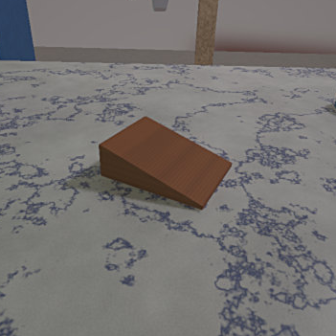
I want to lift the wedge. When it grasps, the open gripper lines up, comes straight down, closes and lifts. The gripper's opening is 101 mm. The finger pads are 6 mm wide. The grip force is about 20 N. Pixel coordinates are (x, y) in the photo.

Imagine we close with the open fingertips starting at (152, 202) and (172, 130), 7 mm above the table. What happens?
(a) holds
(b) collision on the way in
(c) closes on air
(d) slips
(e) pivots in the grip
a
